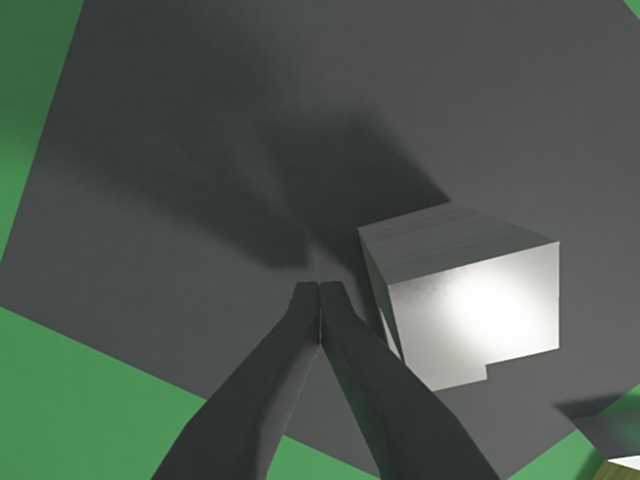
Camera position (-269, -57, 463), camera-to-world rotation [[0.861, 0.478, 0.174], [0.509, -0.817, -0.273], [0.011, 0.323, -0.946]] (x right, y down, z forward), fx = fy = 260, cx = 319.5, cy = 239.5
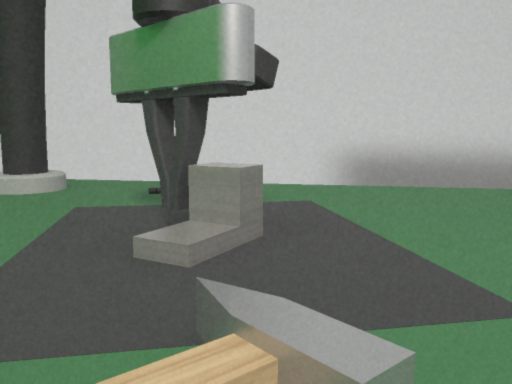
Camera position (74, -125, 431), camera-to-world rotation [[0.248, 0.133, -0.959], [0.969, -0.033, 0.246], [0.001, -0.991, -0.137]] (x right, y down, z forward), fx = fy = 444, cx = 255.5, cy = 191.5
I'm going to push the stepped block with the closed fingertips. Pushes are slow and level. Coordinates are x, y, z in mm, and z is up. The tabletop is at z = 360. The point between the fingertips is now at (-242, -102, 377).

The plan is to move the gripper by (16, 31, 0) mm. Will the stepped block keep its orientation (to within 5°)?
No.

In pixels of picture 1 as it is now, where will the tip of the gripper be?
(402, 252)

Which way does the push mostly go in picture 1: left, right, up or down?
right

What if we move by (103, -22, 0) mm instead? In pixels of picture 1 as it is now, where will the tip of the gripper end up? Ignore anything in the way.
(483, 429)

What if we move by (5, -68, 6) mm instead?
(250, 429)

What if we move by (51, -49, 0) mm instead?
(361, 426)
